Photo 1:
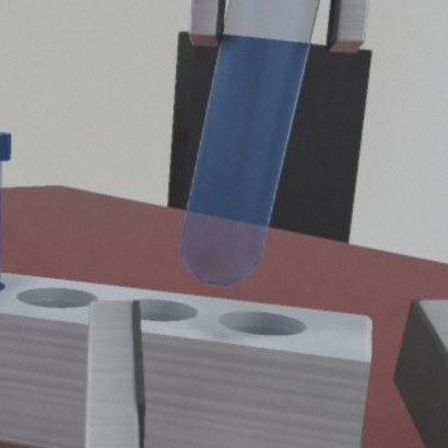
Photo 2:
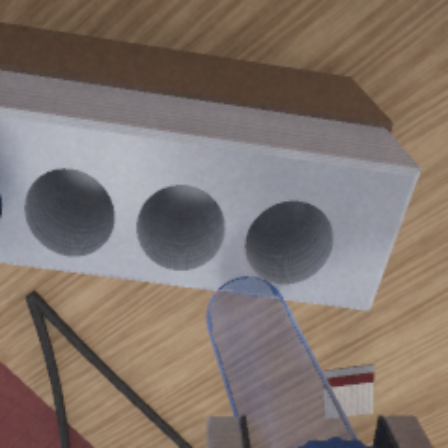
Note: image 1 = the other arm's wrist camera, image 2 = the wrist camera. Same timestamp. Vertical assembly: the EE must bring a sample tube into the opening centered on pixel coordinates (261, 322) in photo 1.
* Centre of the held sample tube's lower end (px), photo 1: (212, 284)
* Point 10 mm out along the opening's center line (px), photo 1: (265, 284)
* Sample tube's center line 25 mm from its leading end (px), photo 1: (235, 180)
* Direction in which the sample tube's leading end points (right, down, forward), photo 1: [-0.17, 0.95, 0.26]
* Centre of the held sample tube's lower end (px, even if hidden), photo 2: (239, 299)
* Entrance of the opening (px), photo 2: (288, 244)
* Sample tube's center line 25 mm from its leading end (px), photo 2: (260, 352)
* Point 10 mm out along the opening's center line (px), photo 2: (293, 261)
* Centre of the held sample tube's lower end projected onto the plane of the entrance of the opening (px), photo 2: (236, 278)
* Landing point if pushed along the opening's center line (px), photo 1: (209, 328)
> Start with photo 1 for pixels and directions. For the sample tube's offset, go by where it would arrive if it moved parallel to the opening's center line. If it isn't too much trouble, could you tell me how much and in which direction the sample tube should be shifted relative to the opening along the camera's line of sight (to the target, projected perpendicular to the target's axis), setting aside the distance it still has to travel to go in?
9.6 mm away from the camera
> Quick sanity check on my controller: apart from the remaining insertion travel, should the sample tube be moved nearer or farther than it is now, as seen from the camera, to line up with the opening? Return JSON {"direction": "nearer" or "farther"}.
{"direction": "farther"}
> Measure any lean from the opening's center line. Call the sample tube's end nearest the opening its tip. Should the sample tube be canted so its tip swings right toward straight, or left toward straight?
Right
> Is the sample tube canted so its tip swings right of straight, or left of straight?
Left
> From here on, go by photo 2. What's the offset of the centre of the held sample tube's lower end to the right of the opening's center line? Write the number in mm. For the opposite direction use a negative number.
-14.7
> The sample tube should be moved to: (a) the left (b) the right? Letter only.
b
